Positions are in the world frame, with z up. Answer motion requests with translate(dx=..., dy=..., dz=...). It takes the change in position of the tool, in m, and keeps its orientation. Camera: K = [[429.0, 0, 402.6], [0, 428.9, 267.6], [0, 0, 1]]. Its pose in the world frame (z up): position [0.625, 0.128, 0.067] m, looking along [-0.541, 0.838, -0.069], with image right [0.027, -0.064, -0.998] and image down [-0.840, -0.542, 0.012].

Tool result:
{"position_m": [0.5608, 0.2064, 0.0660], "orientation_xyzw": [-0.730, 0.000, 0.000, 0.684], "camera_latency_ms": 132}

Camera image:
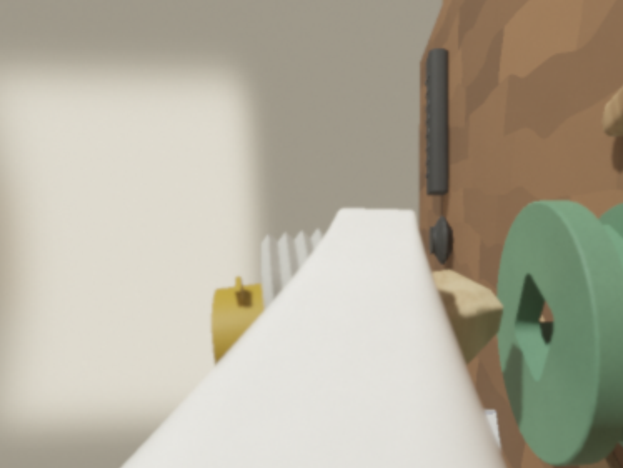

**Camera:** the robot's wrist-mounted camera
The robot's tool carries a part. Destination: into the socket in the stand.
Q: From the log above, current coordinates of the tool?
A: [0.5608, 0.2064, 0.0660]
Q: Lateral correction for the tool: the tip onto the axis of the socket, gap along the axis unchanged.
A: translate(dx=-0.0003, dy=-0.0056, dz=0.0000)
